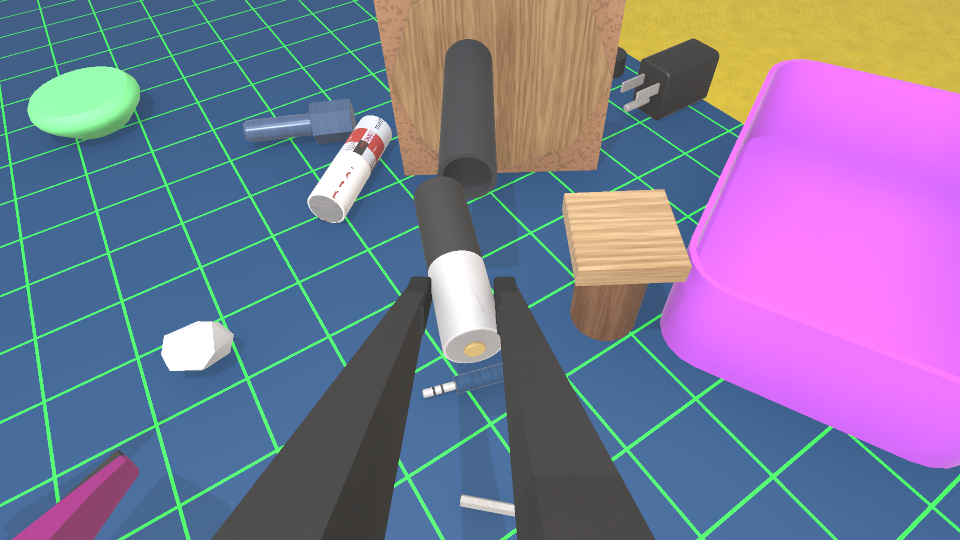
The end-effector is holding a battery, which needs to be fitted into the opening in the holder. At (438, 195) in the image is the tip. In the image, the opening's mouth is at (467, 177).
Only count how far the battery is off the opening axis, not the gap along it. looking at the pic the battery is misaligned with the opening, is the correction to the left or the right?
to the right

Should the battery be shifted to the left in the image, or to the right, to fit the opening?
It should be shifted to the right.

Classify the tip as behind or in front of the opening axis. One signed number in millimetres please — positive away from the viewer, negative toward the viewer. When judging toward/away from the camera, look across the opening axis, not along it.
0.0

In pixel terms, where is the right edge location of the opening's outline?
(492, 178)

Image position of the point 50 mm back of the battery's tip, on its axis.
(464, 305)

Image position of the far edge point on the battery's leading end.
(438, 213)

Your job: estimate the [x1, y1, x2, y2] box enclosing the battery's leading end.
[413, 175, 463, 213]

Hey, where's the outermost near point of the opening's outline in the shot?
(468, 157)

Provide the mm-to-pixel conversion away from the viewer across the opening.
2.0

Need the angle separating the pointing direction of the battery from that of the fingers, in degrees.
35.5°

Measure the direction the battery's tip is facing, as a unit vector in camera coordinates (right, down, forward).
[-0.21, -0.76, 0.62]

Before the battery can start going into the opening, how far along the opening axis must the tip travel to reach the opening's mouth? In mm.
10.6 mm

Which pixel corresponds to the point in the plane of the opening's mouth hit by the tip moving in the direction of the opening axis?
(439, 176)
